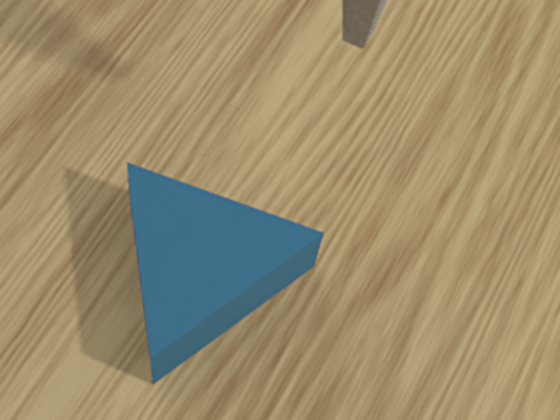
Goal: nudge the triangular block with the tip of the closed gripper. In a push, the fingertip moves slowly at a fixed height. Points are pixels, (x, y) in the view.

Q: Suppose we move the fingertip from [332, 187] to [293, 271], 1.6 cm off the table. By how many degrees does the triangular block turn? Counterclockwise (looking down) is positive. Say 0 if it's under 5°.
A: -21

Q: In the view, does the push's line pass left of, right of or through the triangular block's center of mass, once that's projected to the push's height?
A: Right of it

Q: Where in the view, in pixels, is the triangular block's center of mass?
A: [199, 264]

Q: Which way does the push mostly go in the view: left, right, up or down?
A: down
